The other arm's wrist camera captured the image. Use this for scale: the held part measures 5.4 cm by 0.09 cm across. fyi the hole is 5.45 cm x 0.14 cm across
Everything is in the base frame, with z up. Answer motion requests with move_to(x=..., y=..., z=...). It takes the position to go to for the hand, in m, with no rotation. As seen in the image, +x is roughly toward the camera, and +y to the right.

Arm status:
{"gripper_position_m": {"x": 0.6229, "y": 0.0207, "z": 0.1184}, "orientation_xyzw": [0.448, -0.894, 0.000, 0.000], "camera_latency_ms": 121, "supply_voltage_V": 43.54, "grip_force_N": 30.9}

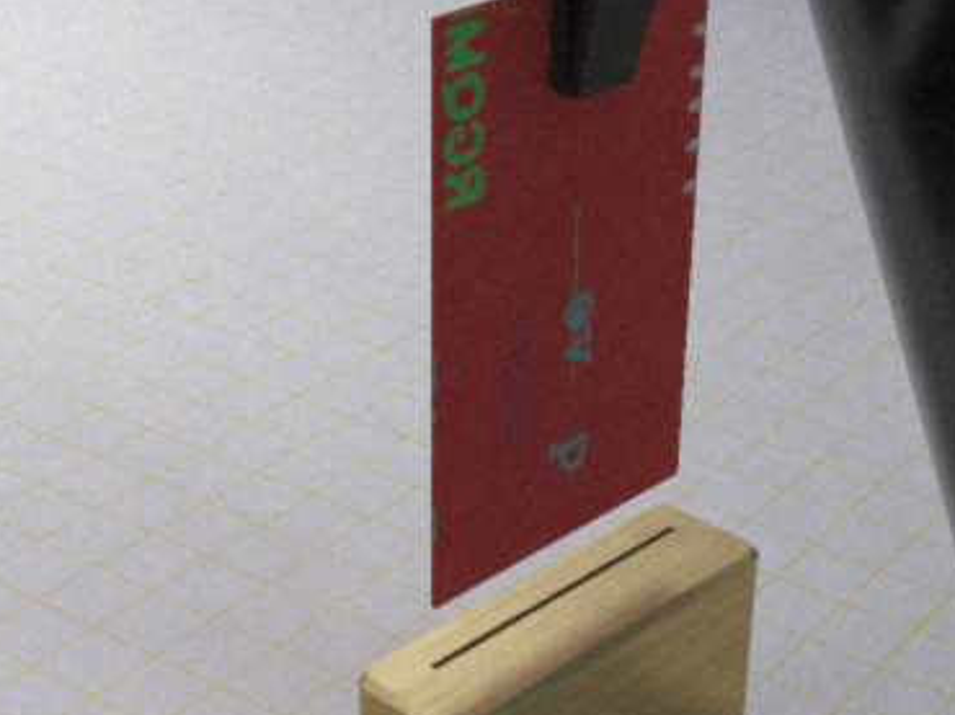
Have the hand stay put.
move_to(x=0.6229, y=0.0207, z=0.1184)
